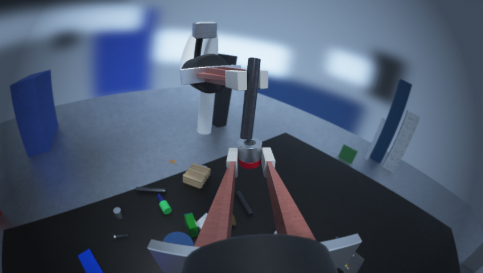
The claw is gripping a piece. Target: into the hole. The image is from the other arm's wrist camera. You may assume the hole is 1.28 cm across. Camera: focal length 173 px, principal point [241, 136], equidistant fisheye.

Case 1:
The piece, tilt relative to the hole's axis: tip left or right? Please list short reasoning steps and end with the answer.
Tip at [246, 138]
50 mm back along its center line: [251, 85]
If it were straight, that would be at [245, 85]
The difference has a component of 6.3 px right
At about 1.13 px/mm, that's 6.3 / 1.13 = 5.6 mm
Its tail end leans asin(5.6 / 50) = 6° that way, so its tip points left
Answer: left
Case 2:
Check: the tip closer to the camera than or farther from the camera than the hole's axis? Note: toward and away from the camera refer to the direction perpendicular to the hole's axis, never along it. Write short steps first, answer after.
Tip at [246, 138], hole at [249, 142]
Gap along the axis ≈ 6.6 mm
Pushed straight in, it lands at [246, 144]
Its miss has a component of 1.6 px closer to the camera
Scale that way ≈ 0.46 px/mm
Offset = 1.6 / 0.46 = 3.5 mm
Answer: closer
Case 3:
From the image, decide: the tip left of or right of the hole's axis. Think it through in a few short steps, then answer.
Tip at [246, 138], hole at [249, 142]
Gap along the axis ≈ 6.6 mm
Pushed straight in, it lands at [246, 144]
Its miss has a component of 3.7 px left
Scale that way ≈ 1.02 px/mm
Offset = 3.7 / 1.02 = 3.6 mm
Answer: left
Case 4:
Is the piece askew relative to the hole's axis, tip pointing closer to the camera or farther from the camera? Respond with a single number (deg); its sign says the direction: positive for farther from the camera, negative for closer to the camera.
-11
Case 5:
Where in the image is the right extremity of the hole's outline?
[256, 142]
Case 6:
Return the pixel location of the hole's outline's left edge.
[243, 142]
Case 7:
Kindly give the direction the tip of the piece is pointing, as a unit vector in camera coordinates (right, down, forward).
[-0.10, 0.96, 0.25]
